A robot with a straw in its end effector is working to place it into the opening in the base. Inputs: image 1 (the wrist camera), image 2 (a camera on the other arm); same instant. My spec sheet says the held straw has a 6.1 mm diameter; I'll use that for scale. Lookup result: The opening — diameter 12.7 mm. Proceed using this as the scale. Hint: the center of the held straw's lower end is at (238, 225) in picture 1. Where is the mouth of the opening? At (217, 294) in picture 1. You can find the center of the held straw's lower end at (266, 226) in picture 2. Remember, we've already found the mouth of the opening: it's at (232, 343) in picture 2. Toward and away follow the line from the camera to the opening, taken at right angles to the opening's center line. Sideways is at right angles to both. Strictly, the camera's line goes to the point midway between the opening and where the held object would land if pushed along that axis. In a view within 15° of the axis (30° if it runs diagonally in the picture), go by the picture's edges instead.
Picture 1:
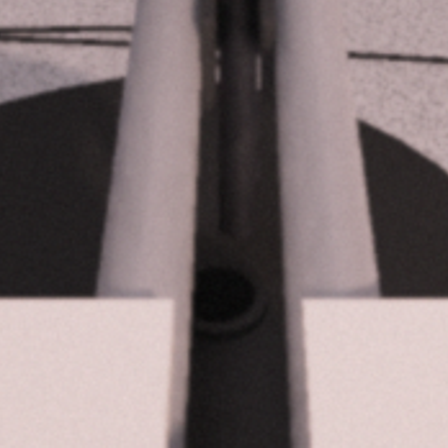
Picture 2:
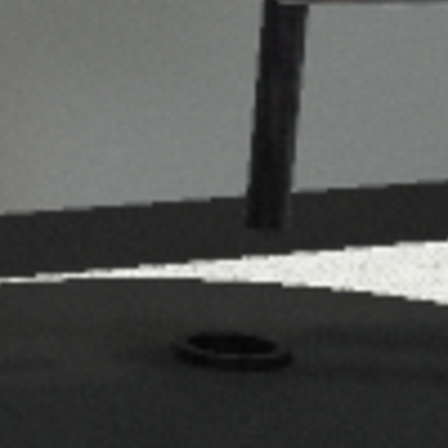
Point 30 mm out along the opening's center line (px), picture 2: (243, 145)
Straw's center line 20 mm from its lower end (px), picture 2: (278, 92)
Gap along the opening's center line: 0.0174 m
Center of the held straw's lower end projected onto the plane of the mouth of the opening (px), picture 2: (259, 340)
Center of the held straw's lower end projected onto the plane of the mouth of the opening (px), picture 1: (237, 311)

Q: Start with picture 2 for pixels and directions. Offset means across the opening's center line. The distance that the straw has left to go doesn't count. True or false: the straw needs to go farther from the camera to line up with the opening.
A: False

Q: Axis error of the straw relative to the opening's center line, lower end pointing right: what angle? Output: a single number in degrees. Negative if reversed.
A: -1.4

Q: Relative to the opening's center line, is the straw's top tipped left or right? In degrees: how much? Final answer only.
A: 1.4° right
